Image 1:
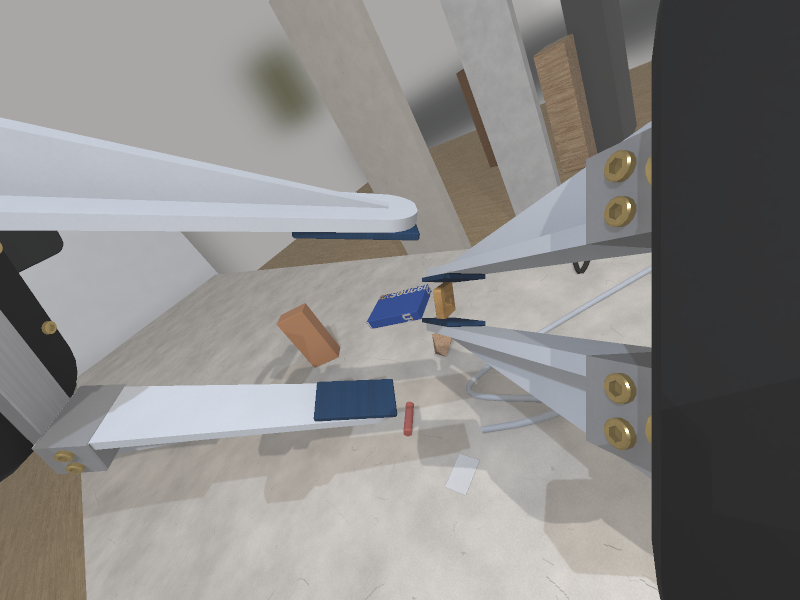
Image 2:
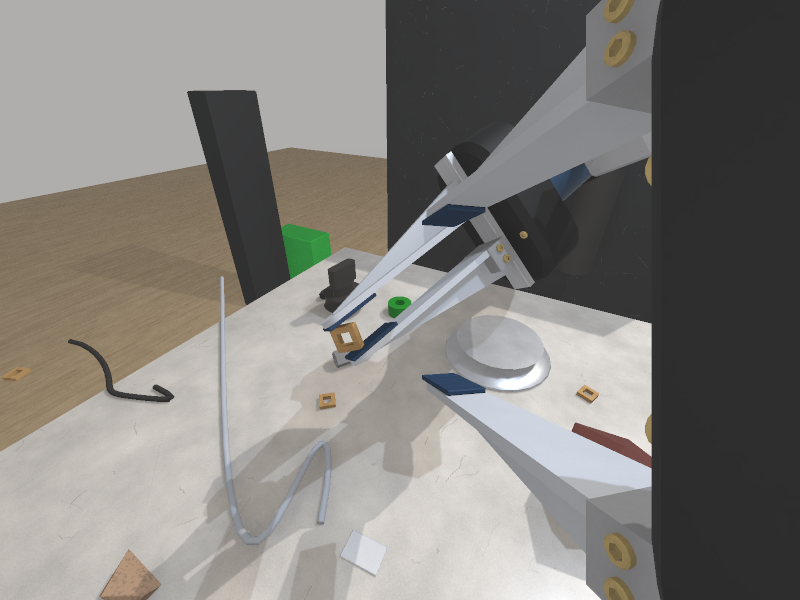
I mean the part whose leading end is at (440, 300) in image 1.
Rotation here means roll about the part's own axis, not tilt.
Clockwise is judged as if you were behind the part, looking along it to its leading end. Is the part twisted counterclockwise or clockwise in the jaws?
Counterclockwise
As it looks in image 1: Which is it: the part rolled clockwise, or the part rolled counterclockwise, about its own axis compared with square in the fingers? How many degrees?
18° counterclockwise
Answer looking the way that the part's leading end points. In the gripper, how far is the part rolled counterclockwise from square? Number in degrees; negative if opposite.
18
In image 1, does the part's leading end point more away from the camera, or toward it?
Away
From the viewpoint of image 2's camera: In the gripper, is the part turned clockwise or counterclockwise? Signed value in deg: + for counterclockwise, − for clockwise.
-18
